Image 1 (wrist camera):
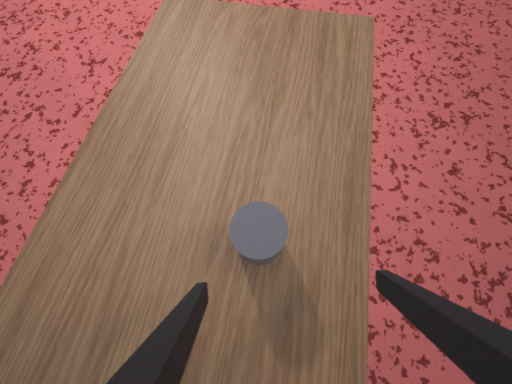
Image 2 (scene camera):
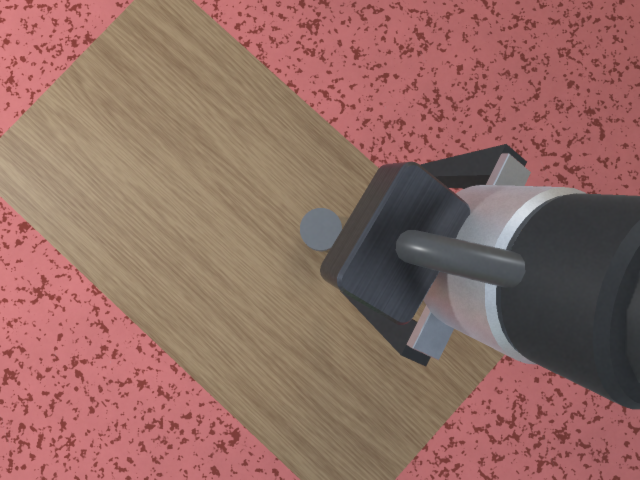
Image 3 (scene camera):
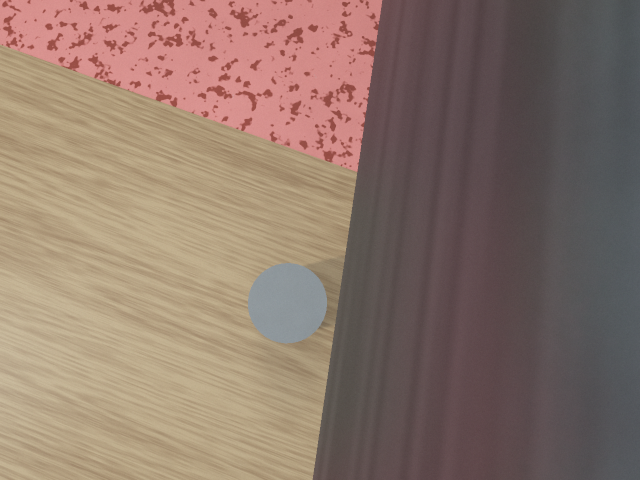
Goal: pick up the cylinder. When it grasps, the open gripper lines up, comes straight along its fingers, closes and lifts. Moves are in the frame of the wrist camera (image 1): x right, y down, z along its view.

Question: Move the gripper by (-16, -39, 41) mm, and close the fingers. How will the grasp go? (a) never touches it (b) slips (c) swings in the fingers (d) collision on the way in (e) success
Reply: e

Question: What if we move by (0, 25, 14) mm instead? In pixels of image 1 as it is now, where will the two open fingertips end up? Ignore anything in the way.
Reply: (212, 322) and (363, 312)

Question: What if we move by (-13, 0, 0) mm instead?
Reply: (184, 291) and (352, 279)

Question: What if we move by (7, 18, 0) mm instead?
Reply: (221, 324) and (389, 312)

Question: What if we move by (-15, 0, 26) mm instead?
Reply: (193, 273) and (332, 264)
